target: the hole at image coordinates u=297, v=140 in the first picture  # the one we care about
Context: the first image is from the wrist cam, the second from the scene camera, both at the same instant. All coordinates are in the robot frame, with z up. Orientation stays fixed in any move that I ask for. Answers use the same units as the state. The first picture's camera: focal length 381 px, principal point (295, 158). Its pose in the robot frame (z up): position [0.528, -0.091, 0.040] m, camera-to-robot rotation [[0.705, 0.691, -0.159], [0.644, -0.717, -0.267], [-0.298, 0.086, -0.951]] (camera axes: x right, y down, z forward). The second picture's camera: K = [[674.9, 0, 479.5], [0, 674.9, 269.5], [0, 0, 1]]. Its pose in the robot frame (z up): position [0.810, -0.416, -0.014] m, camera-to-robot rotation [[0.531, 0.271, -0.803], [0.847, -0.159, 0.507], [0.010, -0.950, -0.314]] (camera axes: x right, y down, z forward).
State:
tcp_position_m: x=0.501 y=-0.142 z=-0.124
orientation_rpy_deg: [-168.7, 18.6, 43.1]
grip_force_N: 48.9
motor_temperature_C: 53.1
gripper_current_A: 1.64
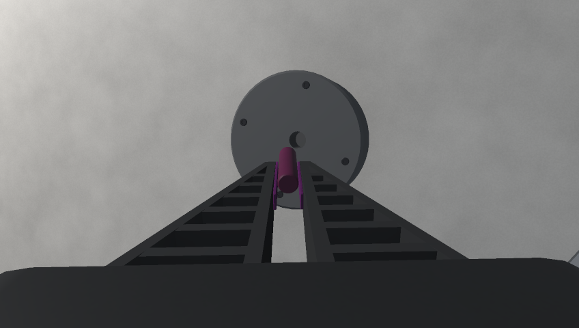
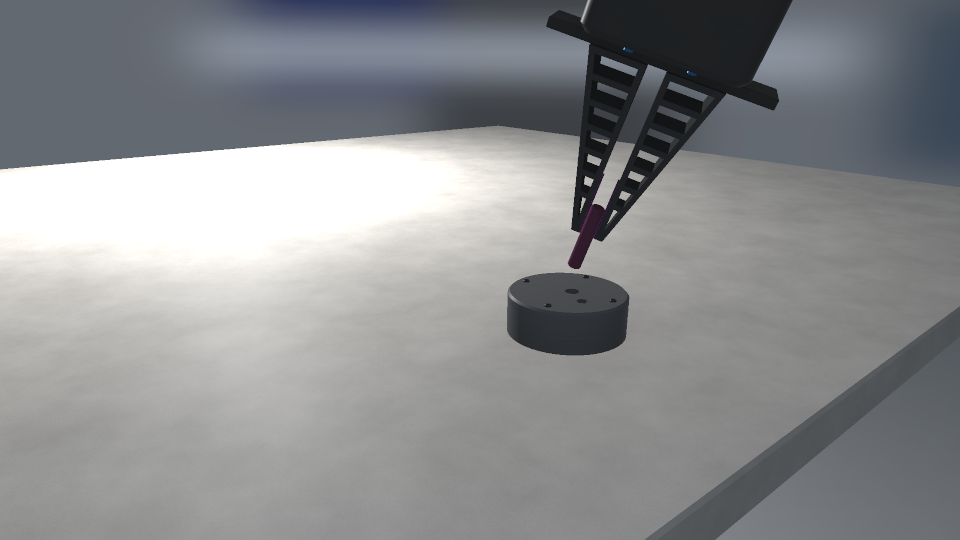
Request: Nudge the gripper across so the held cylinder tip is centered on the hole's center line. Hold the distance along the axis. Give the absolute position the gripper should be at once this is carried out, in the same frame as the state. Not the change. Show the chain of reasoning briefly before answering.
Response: Now at x=0.501 y=-0.142 z=-0.124
Move by x=-0.005 y=0.004 z=0.000
x: 0.501 - 0.005 = 0.496
y: -0.142 + 0.004 = -0.138
z: -0.124 + 0.000 = -0.124
=> x=0.496 y=-0.138 z=-0.124

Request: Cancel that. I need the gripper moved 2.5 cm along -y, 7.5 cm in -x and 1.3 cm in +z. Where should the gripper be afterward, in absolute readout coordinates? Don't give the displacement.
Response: x=0.426 y=-0.167 z=-0.111
